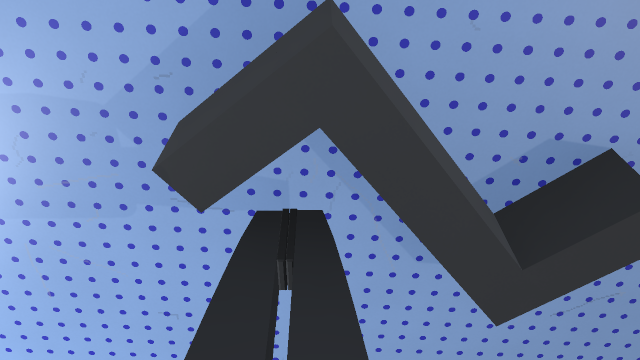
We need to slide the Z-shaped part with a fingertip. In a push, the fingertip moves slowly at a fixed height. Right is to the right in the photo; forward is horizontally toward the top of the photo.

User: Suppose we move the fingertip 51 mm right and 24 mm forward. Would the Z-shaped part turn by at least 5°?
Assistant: No

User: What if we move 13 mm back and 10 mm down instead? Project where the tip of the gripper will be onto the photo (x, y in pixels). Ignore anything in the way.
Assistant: (293, 236)

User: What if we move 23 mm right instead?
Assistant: (365, 222)

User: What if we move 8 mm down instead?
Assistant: (292, 206)

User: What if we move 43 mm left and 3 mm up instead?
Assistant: (145, 229)

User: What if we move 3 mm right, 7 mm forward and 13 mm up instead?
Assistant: (297, 232)
